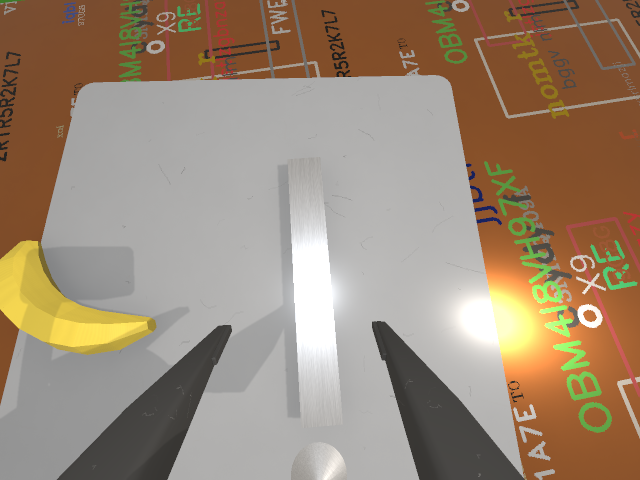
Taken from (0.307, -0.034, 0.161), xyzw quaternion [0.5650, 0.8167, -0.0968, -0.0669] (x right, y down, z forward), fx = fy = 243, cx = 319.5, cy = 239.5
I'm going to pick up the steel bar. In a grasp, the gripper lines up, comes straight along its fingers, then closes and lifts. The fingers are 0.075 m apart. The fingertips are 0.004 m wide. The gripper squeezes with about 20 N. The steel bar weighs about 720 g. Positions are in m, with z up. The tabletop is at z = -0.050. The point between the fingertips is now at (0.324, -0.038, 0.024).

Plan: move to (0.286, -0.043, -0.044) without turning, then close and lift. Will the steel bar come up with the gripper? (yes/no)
yes

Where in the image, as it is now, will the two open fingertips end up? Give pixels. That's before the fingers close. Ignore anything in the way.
(273, 271) and (362, 269)

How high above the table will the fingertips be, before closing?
0.006 m

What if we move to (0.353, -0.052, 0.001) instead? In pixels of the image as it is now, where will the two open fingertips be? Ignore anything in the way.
(203, 362) and (326, 359)

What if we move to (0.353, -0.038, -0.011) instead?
(231, 365) and (347, 362)

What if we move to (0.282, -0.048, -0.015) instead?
(262, 259) and (365, 256)

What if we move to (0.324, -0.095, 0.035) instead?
(122, 288) and (269, 284)

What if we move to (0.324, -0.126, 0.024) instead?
(89, 269) and (222, 265)

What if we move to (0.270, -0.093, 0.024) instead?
(186, 205) and (311, 202)

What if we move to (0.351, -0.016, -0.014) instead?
(263, 374) and (378, 371)
